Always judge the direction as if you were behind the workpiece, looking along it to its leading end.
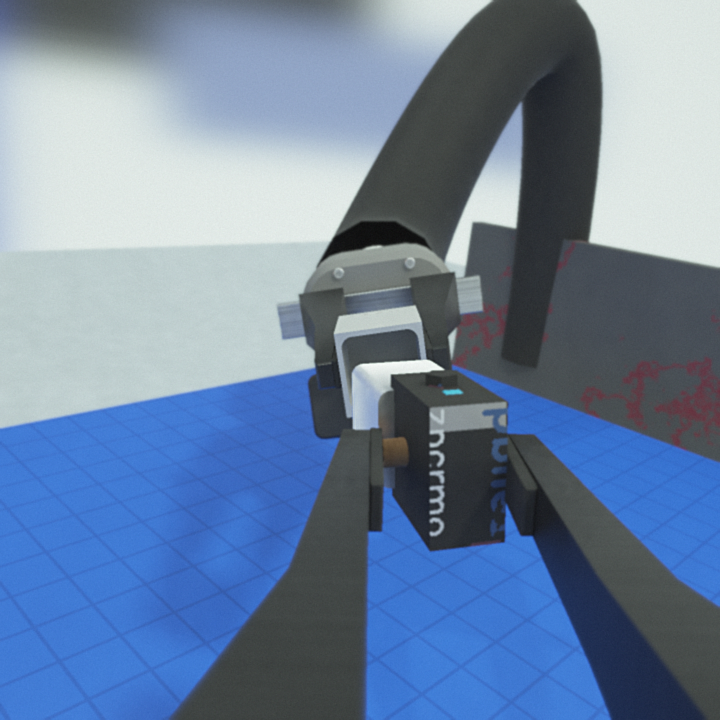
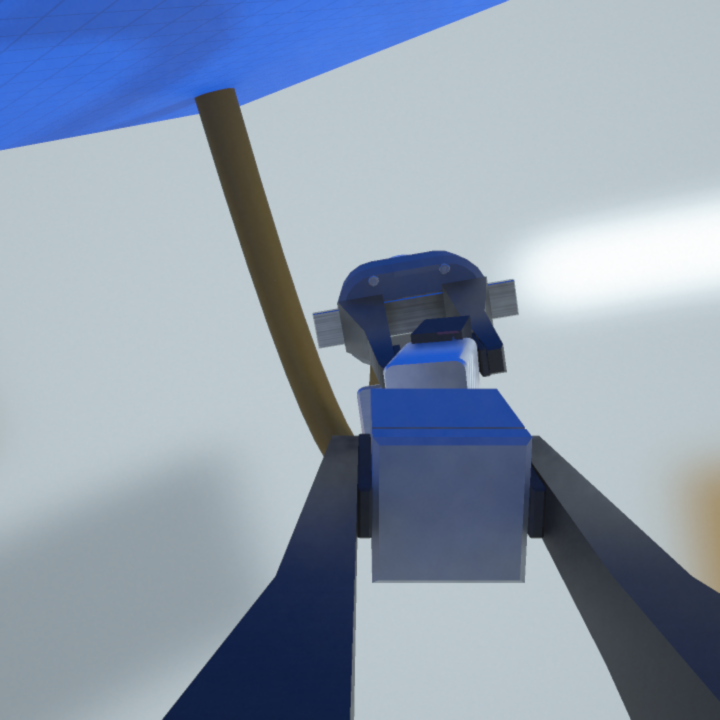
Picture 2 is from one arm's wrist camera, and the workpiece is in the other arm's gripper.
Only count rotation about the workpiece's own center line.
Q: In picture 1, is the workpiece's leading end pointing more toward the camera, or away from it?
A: away
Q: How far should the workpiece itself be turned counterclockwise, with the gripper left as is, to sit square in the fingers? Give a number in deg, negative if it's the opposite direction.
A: -3
